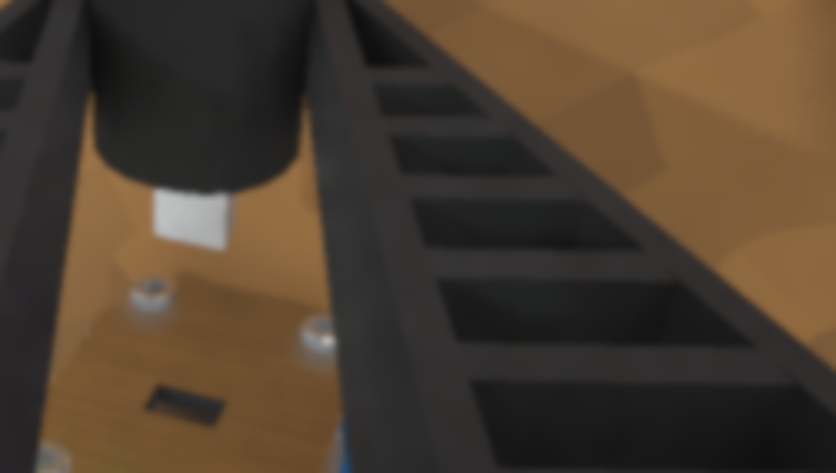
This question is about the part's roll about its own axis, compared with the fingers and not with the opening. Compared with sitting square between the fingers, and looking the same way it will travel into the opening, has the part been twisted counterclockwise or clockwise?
clockwise
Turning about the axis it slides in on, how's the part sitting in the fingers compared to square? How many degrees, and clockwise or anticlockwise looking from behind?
18 degrees clockwise
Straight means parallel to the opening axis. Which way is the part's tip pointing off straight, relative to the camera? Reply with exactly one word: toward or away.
away
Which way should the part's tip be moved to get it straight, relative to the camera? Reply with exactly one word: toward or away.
toward
